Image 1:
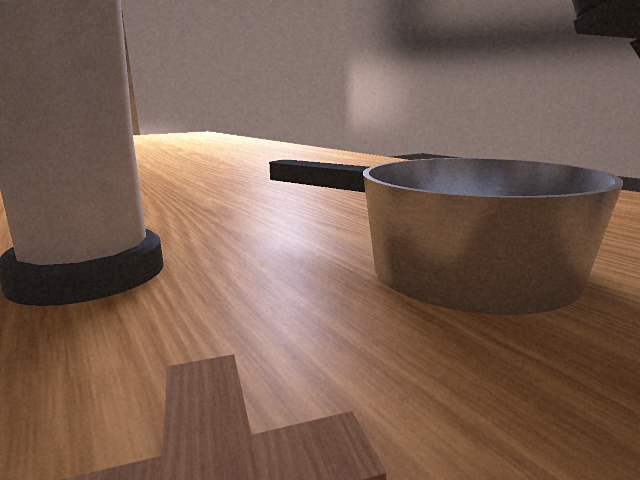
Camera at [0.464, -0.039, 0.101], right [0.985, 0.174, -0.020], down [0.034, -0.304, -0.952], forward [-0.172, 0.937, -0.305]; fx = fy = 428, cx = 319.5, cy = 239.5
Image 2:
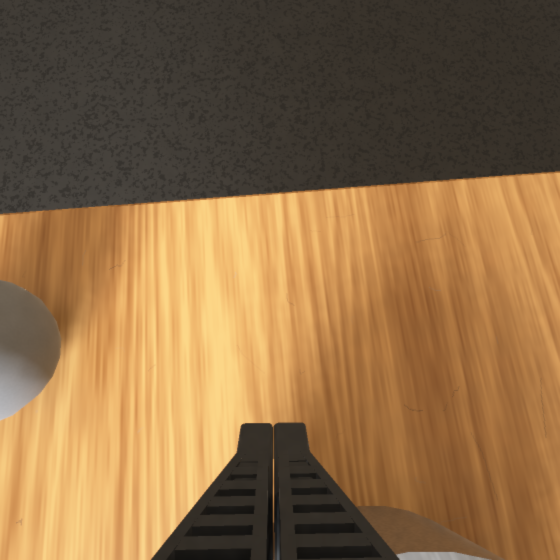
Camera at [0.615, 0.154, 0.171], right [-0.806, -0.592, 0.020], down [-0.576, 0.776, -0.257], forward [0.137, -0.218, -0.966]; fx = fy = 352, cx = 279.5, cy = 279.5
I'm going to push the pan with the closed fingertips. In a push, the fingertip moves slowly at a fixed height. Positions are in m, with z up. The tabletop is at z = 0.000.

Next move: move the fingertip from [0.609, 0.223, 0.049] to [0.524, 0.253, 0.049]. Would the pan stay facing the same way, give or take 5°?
No.
